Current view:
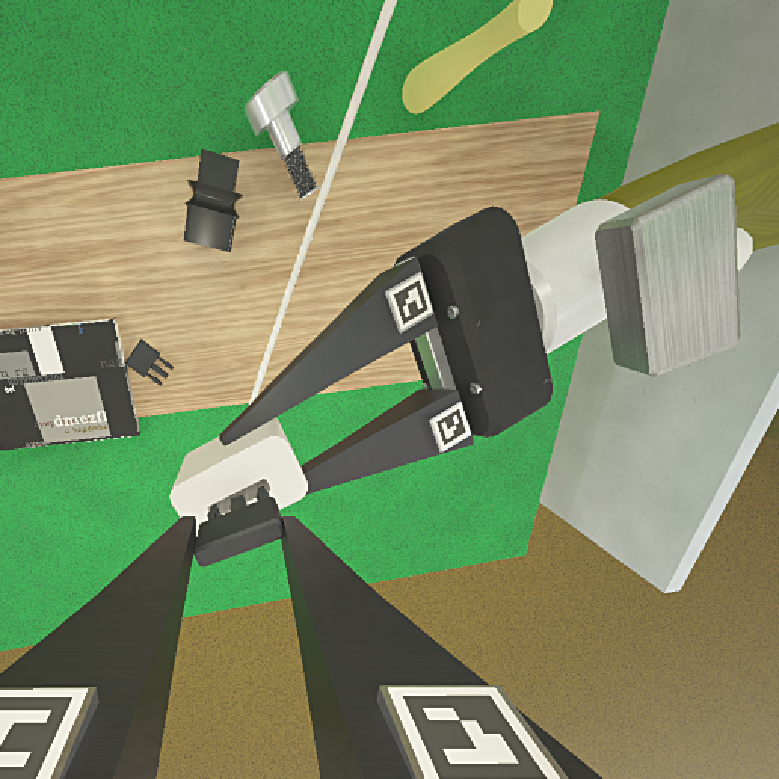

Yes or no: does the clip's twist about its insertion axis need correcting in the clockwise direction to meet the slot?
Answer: No

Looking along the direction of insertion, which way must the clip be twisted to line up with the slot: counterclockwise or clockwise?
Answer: counterclockwise
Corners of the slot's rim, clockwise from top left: [206, 507], [265, 477], [271, 489], [213, 518]
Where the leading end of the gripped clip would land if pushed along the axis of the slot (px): [238, 498]
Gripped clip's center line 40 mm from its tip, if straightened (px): [239, 547]

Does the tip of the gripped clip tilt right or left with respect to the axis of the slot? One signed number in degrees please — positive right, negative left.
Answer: 0
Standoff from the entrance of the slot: 2.1 mm
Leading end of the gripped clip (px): [238, 500]
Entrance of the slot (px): [238, 498]

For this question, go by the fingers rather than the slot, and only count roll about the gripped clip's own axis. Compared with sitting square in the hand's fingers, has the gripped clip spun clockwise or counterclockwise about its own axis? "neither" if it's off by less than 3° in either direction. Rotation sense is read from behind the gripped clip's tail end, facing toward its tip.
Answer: Counterclockwise
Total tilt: 2°
